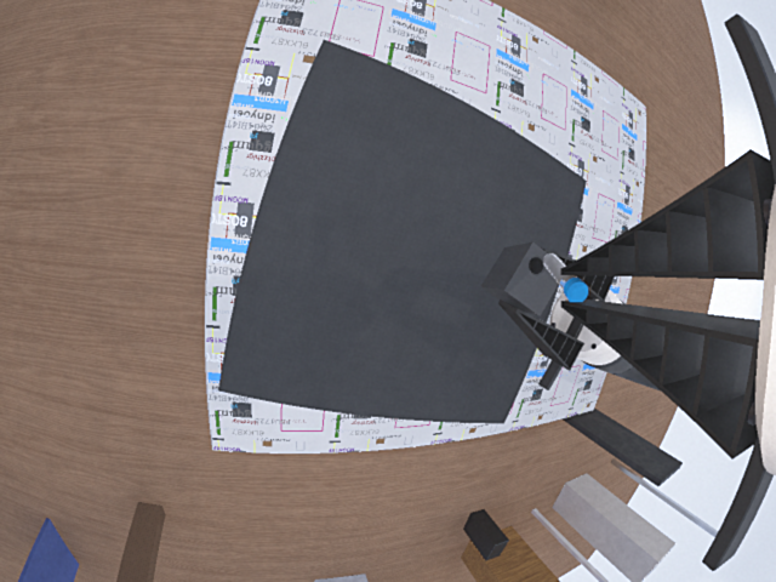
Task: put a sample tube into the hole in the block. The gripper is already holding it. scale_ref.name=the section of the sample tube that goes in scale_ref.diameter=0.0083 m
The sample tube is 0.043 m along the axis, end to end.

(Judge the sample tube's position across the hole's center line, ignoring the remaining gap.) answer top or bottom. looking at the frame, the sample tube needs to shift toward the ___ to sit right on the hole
bottom
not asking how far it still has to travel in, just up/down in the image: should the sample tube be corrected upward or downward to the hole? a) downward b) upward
a
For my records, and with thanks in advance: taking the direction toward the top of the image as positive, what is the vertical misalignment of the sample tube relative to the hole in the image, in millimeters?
+2.5 mm
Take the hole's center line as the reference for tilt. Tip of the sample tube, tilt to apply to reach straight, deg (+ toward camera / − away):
12°
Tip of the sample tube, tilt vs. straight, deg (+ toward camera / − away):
-12°
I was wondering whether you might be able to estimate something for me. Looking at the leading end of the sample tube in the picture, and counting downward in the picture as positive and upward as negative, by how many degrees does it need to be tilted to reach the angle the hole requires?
+20°
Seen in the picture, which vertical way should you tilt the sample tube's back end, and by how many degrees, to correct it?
Up, 20°
